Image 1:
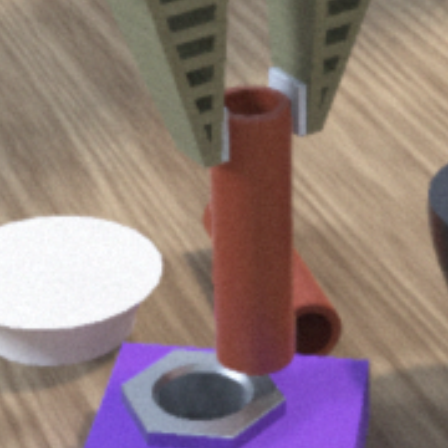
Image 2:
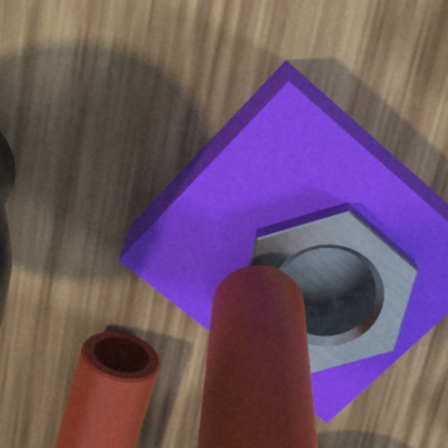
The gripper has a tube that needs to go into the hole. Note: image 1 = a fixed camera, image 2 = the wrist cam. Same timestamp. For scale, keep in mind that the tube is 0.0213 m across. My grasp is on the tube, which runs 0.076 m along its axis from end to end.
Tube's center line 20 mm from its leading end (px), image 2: [257, 356]
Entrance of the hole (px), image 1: [202, 391]
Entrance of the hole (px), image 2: [326, 296]
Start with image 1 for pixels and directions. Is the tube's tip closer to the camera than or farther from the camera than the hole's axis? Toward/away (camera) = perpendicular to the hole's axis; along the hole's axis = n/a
Farther
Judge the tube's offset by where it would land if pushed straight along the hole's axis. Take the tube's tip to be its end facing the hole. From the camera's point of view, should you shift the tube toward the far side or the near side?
The near side
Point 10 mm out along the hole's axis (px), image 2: [330, 318]
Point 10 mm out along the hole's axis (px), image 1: [201, 359]
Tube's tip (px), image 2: [258, 306]
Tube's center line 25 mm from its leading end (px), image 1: [253, 274]
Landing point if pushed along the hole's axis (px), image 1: [255, 373]
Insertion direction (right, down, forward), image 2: [0.00, -0.29, 0.96]
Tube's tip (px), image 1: [255, 353]
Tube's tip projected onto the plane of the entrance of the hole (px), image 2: [258, 292]
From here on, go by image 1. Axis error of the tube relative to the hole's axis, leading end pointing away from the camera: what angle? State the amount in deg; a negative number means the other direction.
0.0
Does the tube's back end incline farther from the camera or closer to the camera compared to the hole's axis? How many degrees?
0.0°
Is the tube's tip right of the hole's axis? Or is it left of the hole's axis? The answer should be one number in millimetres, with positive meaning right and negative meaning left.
14.5
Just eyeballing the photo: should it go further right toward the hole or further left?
It should go further left.
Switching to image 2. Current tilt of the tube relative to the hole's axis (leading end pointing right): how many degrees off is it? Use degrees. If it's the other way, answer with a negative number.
0.1
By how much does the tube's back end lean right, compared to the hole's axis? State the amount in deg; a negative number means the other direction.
-0.1
